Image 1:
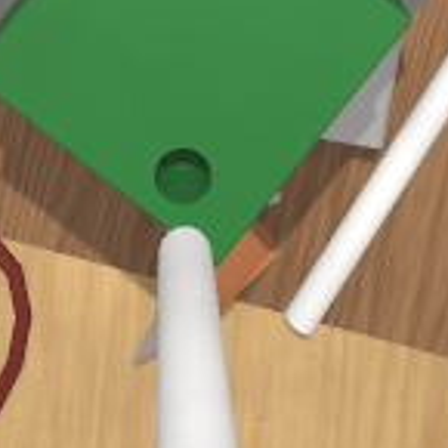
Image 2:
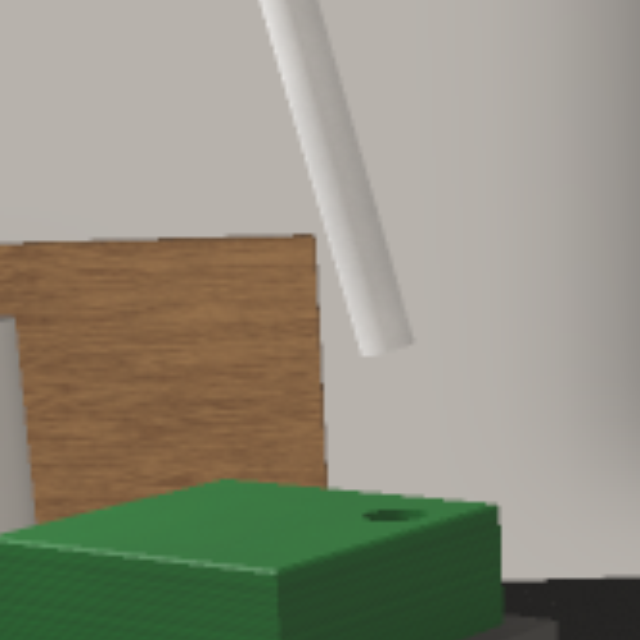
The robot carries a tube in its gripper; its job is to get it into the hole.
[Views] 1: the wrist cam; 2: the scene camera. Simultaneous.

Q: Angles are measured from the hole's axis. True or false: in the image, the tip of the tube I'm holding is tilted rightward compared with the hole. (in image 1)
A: False

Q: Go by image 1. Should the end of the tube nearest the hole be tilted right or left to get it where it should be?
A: right

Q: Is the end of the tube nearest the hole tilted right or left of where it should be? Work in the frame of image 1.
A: left

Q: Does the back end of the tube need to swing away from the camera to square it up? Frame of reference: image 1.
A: Yes
